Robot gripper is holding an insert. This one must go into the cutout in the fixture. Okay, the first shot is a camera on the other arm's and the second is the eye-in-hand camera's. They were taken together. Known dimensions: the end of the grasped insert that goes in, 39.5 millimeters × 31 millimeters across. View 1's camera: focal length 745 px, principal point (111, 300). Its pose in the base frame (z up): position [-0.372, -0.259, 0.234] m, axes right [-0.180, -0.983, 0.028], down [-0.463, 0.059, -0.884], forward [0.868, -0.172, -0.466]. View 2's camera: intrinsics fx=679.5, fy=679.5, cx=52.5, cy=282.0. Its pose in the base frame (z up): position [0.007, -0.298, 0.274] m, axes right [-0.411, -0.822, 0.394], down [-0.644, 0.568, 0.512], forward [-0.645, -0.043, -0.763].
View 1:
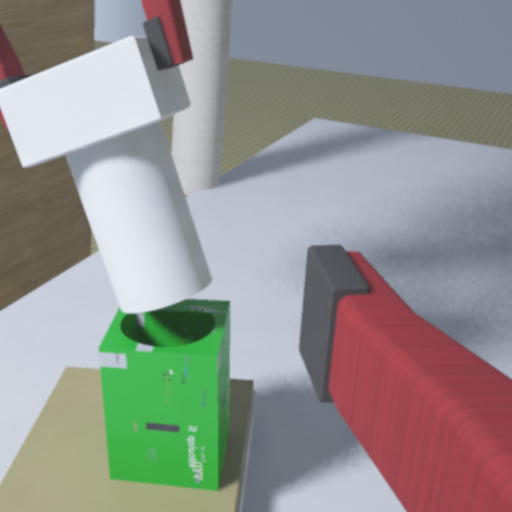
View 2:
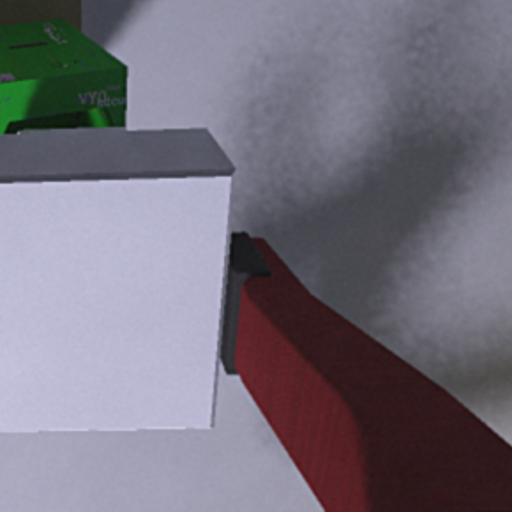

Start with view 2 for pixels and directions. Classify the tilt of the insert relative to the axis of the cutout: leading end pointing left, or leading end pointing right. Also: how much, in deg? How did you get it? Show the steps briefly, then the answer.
Leading end at (72, 164)
50 mm back along its center line: (74, 224)
If it were straight, that would be at (136, 241)
The difference has a component of 59.3 px left
At about 3.75 px/mm, that's 59.3 / 3.75 = 15.8 mm
Its back end leans asin(15.8 / 50) = 18° that way, so its leading end points right
So: right, 18°
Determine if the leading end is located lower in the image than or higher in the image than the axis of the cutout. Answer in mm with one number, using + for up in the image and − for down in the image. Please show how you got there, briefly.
Leading end at (72, 164), cutout at (59, 147)
Gap along the axis ≈ 13.9 mm
Pushed straight in, it lands at (59, 147)
Its miss has a component of 0.0 px up in the image
Scale that way ≈ 2.84 px/mm
Offset = 0.0 / 2.84 = 0.0 mm
So: 0.0
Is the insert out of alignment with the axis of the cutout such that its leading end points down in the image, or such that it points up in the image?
down
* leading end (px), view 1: (166, 293)
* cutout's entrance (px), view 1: (167, 323)
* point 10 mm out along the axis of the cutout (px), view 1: (166, 301)
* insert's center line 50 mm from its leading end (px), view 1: (126, 177)
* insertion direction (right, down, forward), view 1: [0.07, 0.89, 0.44]
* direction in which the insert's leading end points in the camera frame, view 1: [0.33, 0.92, 0.22]
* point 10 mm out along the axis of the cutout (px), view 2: (69, 159)
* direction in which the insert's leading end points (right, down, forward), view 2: [0.02, -0.45, 0.89]
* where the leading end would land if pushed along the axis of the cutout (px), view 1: (167, 323)
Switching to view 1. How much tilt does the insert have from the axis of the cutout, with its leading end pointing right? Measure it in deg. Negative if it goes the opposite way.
16
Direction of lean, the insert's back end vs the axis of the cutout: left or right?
left
